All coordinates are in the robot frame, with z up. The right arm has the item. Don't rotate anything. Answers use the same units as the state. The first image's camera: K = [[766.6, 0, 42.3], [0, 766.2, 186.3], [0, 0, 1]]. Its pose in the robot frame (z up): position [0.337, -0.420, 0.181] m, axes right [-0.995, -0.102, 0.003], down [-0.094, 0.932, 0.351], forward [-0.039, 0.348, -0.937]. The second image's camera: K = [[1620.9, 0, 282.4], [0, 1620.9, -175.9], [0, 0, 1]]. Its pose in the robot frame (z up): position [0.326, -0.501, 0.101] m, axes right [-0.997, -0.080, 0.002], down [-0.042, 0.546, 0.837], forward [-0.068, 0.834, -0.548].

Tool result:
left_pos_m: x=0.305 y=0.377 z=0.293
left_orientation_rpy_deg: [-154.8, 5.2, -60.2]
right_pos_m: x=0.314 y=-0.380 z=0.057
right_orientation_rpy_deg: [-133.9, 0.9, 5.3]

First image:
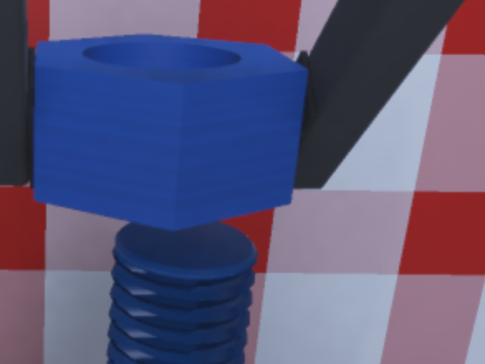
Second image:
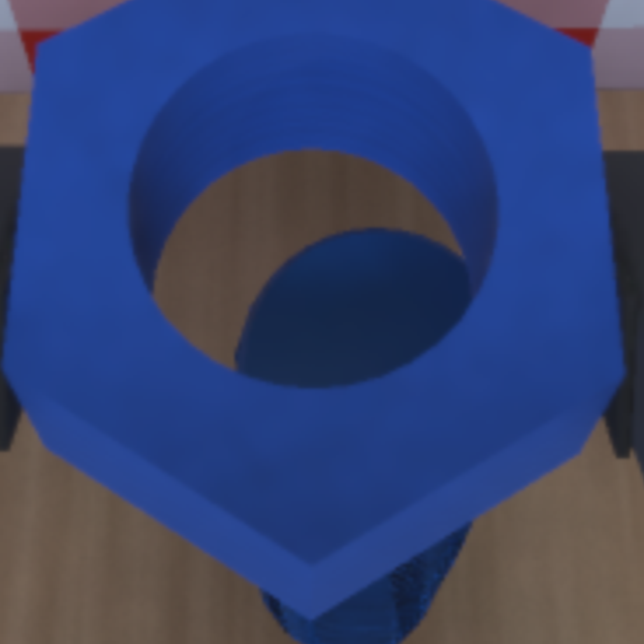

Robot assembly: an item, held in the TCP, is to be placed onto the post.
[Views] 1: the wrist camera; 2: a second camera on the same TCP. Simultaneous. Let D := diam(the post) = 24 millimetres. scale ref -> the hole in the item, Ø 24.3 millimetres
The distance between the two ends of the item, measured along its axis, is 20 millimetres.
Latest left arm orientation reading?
[-154.8, 5.2, -60.2]

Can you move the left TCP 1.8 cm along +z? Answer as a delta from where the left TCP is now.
x=0.000 y=0.000 z=0.018
